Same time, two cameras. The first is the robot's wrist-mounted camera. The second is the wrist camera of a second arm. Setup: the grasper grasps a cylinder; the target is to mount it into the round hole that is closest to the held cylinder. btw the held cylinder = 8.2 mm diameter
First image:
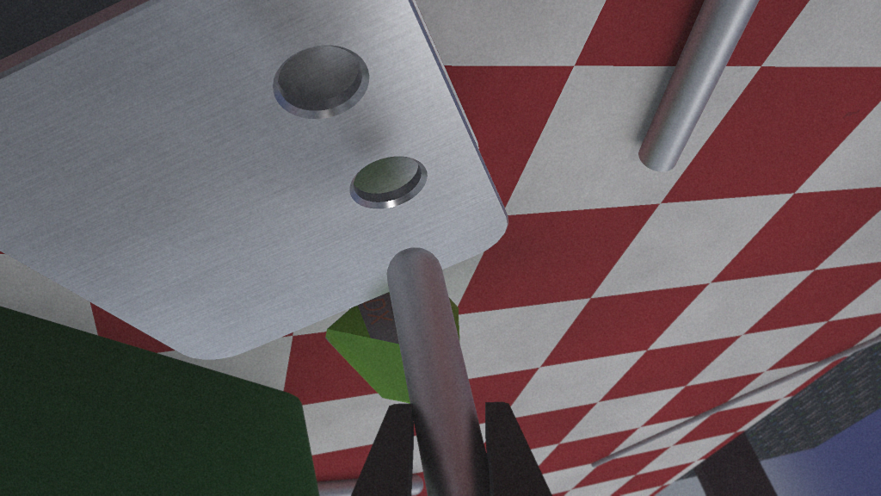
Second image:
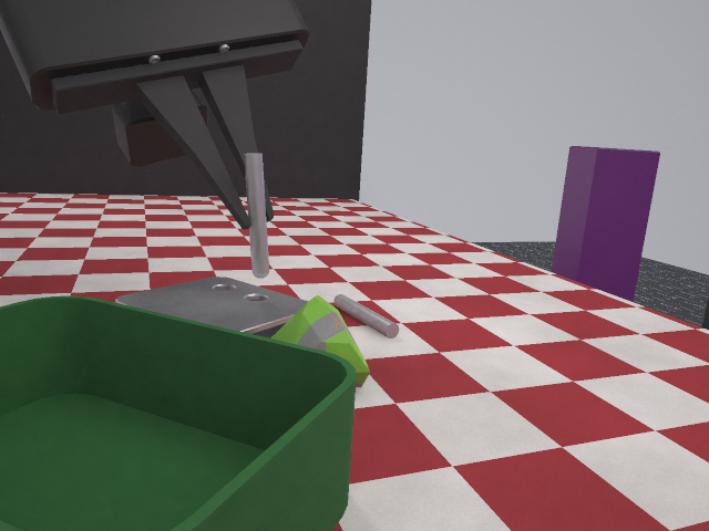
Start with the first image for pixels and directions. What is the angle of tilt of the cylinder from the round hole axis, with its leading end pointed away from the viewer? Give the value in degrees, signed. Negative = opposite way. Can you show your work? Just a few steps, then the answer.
If it were straight, the cylinder would be seen about 58° from end-on
It's seen about 55° from end-on
Its tail end leans 58 - 55 = 3° toward the viewer, so its leading end points away from the viewer
=> 3
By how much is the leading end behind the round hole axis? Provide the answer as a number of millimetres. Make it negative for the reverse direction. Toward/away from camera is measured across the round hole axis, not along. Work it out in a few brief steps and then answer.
The first image: leading end at [410, 253], round hole at [388, 183]
The second image: leading end at [261, 278], round hole at [256, 297]
Let g be the gap along the axis, d the offset away from the first image's camera, and s the offset to the right in the first image
s ≈ -0.1 mm
In the first image it looks 10.8 mm out along the axis: 0.79 g + 0.61 d = 10.8
In the second image it looks 9.3 mm out along the axis: 0.96 g - 0.24 d + 0.16 s = 9.3
Solving: g = 10.7 mm, d = 3.9 mm
=> 3.9
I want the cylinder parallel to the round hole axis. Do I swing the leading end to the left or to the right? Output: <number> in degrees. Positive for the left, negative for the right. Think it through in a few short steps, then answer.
Leading end at [410, 253]
30 mm back along its center line: [450, 443]
If it were straight, that would be at [468, 441]
The difference has a component of 17.7 px to the left
At about 7.84 px/mm, that's 17.7 / 7.84 = 2.3 mm
Its tail end leans asin(2.3 / 30) = 4° that way, so its leading end points to the right
=> 4
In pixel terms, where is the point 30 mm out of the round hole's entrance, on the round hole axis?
[442, 356]
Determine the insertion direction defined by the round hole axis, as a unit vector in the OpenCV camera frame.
[-0.27, -0.80, 0.53]
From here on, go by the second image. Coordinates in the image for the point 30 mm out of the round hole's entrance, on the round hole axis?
[257, 237]
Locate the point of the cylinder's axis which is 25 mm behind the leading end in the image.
[257, 226]
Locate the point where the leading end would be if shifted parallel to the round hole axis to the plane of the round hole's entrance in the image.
[260, 299]
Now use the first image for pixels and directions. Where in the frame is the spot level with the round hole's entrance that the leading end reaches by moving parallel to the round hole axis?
[392, 198]
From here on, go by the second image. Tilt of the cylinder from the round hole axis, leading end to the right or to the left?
right
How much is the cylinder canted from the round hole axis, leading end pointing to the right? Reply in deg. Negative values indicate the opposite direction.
5
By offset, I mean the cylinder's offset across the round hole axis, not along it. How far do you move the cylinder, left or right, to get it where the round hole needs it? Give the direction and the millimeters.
2.0 mm left
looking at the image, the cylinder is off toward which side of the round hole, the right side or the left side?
the right side
